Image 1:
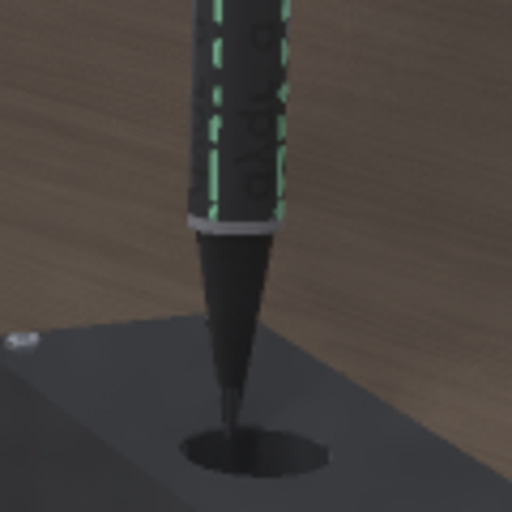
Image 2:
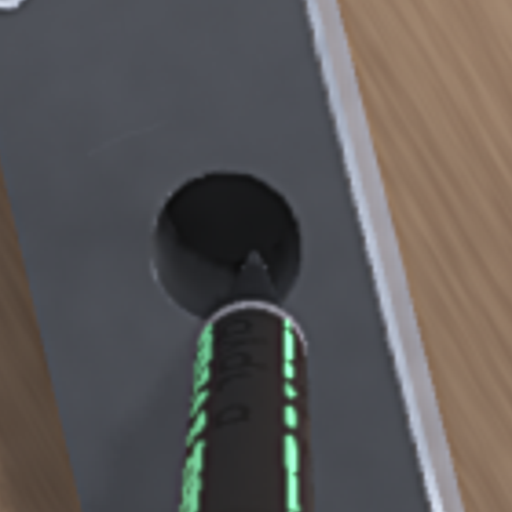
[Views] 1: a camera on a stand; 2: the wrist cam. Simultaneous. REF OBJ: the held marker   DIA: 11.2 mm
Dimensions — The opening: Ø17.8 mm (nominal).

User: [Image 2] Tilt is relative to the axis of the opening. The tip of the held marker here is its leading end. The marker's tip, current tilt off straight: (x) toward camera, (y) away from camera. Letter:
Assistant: x

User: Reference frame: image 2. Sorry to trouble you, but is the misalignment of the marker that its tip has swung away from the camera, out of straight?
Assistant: No

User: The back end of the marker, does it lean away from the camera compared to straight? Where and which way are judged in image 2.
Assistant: Yes

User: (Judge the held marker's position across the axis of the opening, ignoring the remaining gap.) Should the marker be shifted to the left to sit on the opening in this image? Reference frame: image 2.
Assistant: Yes
